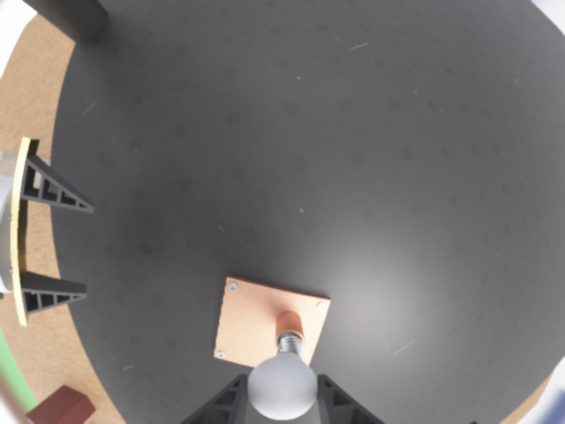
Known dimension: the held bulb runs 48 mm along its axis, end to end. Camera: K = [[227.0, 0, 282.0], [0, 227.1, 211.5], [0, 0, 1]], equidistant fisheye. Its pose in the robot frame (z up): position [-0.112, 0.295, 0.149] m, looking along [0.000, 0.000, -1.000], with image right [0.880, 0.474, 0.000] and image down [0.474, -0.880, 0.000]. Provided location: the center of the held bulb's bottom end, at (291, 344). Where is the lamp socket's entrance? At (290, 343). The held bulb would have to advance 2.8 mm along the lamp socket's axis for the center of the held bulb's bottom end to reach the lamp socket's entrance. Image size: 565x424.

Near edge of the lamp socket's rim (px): (289, 332)
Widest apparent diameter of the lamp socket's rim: 26 px
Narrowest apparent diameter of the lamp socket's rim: 20 px
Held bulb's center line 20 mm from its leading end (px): (286, 369)
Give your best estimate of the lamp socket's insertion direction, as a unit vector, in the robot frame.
[0.00, 0.00, -1.00]
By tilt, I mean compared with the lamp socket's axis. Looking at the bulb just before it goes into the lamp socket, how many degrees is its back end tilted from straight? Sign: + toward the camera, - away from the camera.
-8.2°
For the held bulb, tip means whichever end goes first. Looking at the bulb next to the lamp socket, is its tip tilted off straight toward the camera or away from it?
Its tip is tilted off toward the camera.
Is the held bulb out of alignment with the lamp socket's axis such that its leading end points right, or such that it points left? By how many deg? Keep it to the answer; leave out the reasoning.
9.8° right
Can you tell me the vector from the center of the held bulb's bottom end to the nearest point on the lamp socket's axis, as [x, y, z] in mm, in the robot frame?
[-0.3, -1.3, 0.0]
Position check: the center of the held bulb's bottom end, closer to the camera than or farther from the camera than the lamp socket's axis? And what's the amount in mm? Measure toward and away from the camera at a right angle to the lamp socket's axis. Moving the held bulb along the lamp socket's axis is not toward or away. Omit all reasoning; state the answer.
0.9 mm closer
